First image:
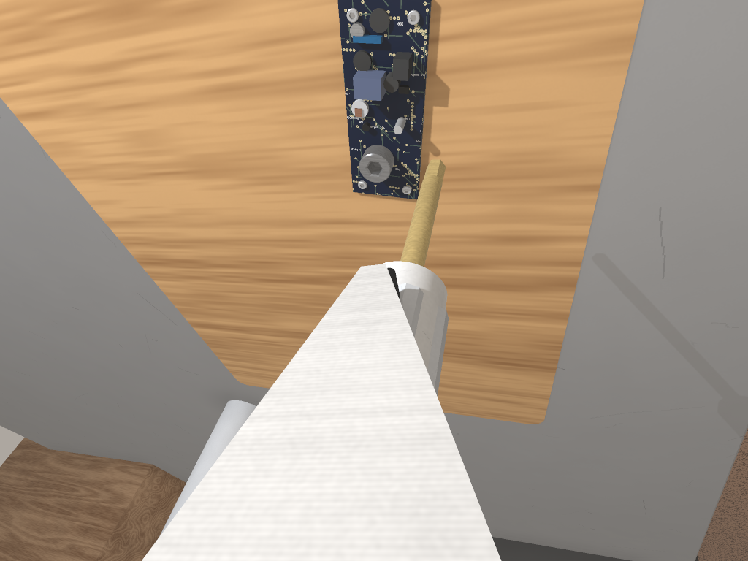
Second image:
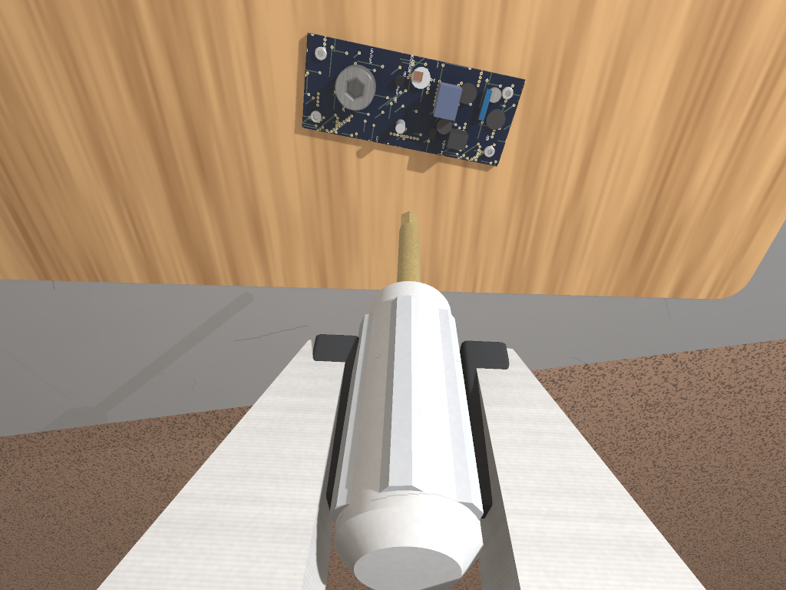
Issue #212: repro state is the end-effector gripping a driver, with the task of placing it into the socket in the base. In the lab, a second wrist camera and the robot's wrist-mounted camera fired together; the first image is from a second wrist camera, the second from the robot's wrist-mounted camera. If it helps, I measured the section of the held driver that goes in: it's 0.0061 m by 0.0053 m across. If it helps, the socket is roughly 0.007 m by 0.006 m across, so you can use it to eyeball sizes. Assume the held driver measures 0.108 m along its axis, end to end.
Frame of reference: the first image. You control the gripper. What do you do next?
Twist the driver 9° clockwise, as seen from its back end. Move the driver 21.6 mm left and 34.0 mm away from the camera. Then guide it straight in.
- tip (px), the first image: (436, 166)
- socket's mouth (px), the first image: (374, 169)
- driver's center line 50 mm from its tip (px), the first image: (409, 276)
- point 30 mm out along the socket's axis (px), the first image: (356, 209)
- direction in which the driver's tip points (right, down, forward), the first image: [0.24, -0.72, 0.65]
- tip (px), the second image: (408, 218)
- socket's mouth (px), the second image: (354, 89)
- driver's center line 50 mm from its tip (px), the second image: (408, 304)
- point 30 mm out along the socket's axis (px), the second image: (343, 104)
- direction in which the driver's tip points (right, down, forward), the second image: [0.03, -0.56, 0.83]
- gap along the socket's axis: 36.4 mm
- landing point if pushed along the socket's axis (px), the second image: (409, 182)
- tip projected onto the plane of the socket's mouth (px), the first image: (449, 116)
